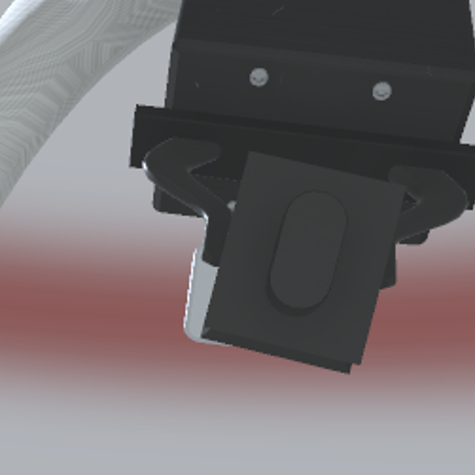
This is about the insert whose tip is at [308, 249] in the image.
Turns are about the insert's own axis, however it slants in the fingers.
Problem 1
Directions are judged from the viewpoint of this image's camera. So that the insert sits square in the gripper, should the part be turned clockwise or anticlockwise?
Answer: anticlockwise
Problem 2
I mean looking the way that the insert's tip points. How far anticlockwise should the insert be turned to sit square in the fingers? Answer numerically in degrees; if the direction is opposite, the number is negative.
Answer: -6
